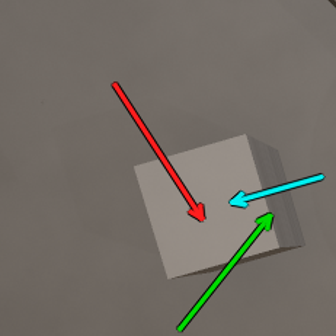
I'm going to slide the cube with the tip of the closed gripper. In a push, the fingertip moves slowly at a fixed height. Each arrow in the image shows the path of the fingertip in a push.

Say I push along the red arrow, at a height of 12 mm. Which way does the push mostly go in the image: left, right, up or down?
down

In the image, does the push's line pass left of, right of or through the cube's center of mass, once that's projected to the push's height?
Left of it

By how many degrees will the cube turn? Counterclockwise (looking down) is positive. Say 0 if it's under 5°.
42
